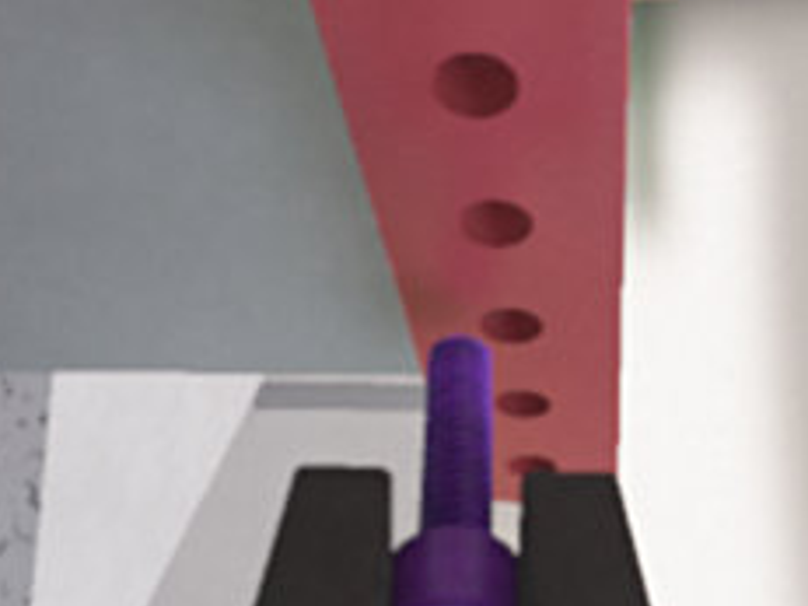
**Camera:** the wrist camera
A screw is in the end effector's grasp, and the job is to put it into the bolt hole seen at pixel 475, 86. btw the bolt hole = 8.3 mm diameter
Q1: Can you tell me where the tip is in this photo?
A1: (459, 354)

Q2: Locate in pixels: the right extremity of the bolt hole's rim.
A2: (519, 90)

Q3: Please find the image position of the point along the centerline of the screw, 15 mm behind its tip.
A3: (457, 462)

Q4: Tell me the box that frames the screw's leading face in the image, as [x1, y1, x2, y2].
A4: [428, 333, 490, 375]

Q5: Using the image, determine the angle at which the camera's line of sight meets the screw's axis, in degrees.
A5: 49.9

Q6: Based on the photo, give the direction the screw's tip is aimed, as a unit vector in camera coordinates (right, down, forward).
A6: [0.02, -0.61, 0.79]

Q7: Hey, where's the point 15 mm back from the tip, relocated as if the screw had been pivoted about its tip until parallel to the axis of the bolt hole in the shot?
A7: (448, 473)

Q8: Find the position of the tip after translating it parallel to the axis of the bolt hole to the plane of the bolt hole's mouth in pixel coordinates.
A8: (462, 321)

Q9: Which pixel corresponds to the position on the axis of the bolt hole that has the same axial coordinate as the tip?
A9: (471, 122)

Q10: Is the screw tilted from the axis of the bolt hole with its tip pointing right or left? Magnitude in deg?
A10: 3.0 degrees left

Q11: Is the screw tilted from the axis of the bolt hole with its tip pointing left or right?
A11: Left

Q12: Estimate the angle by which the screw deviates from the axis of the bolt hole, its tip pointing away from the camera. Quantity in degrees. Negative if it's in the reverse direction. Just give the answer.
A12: +9.5

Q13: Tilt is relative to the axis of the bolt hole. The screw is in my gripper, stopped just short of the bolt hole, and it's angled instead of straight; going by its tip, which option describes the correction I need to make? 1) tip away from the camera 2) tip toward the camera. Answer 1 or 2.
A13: 2

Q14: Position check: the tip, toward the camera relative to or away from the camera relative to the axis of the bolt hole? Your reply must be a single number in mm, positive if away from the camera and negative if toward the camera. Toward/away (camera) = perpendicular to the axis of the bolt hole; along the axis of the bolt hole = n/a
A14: +40

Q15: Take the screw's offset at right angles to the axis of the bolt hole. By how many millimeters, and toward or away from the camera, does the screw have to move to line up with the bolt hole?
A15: 40 mm toward the camera.
